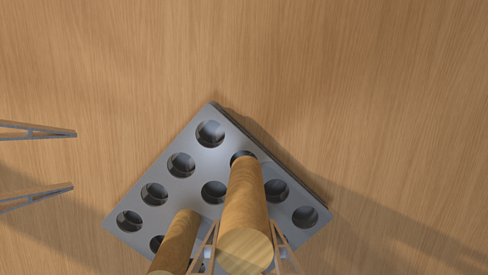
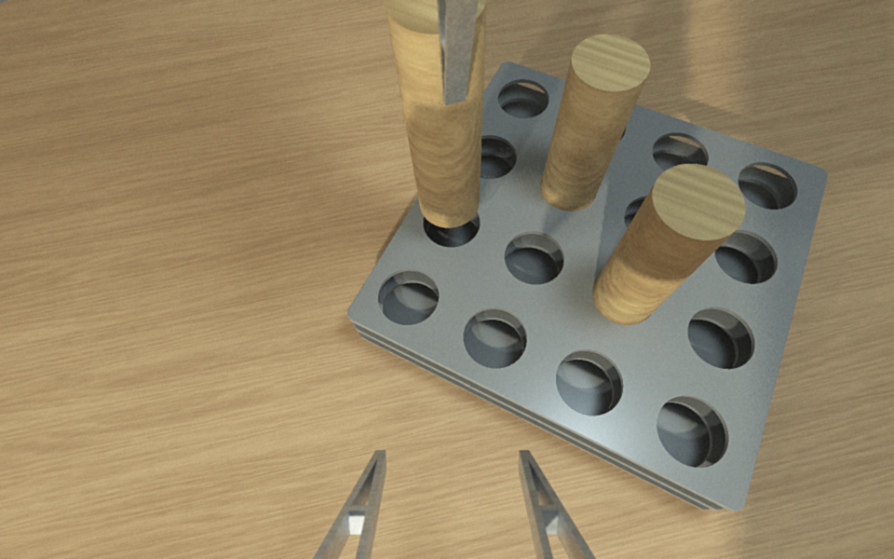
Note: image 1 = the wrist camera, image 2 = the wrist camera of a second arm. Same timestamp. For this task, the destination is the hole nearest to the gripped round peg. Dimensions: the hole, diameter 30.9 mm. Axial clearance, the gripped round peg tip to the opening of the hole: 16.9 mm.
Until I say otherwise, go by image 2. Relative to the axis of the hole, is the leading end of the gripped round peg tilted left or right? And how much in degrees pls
right, 1 deg

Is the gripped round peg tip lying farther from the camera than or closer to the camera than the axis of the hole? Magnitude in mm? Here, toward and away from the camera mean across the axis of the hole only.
farther, 2.1 mm

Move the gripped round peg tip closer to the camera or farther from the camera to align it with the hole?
closer

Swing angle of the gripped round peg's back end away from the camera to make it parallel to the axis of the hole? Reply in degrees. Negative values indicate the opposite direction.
+1
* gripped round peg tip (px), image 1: (246, 170)
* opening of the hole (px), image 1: (244, 163)
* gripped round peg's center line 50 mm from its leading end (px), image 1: (245, 194)
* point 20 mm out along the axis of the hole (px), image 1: (243, 171)
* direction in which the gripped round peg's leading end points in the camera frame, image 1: [0.03, -0.25, 0.97]
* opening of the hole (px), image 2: (451, 222)
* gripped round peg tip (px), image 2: (449, 201)
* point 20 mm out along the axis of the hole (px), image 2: (450, 201)
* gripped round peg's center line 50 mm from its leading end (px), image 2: (445, 137)
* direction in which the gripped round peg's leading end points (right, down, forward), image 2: [0.04, 0.39, 0.92]
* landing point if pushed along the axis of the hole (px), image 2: (450, 218)
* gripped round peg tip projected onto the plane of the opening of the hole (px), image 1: (246, 163)
